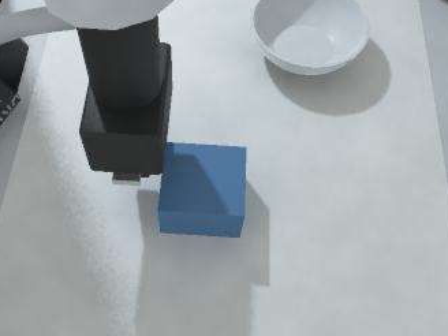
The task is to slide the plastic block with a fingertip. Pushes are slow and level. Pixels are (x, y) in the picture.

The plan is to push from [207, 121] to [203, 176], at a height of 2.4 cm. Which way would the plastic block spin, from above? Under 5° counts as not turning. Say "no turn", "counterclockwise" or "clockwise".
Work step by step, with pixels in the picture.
In the picture, it goes mostly down.
The center of mass is at [202, 190].
The push's line passes through the center of mass.
Pushing down, through the center of mass, slides it with almost no turn.
Answer: no turn
